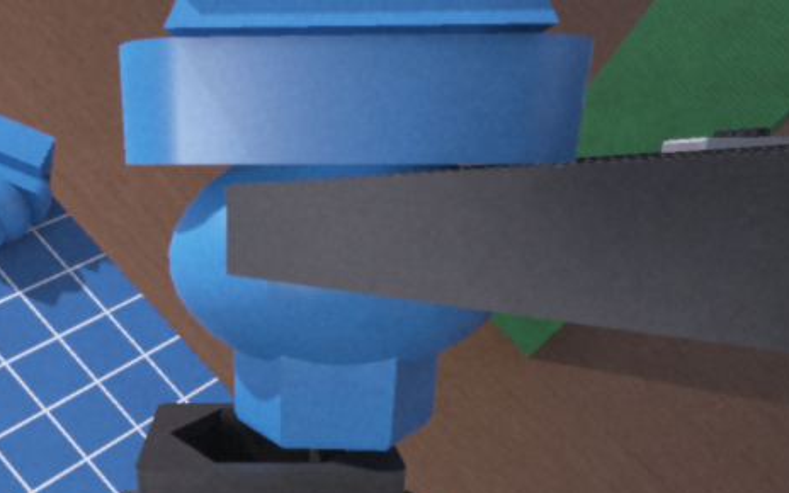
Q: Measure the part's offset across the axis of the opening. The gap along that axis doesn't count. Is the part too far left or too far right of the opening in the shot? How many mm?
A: Right, 9 mm
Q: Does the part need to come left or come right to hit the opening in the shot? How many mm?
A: Left, 9 mm
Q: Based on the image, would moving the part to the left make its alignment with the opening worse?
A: No
